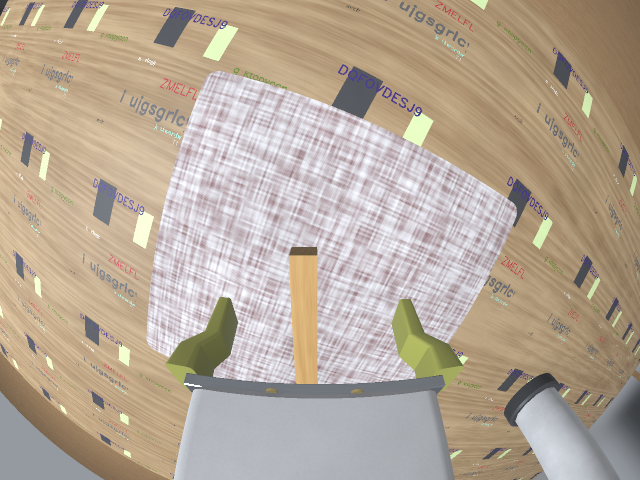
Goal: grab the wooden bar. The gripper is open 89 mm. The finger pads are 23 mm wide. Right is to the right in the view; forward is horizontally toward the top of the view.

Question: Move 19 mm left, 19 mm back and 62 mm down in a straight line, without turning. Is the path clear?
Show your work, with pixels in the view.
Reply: Path of the gripper's tip: (314, 314) to (290, 293)
Height above the table: 56 mm to -5 mm
After 58 mm, a finger hits the table at (353, 306).
Answer: No
